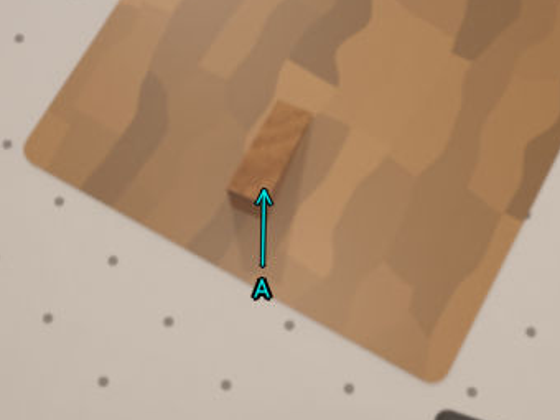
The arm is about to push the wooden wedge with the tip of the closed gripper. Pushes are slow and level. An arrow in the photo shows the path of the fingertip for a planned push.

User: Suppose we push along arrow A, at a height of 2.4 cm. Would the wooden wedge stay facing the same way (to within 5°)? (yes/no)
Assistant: yes
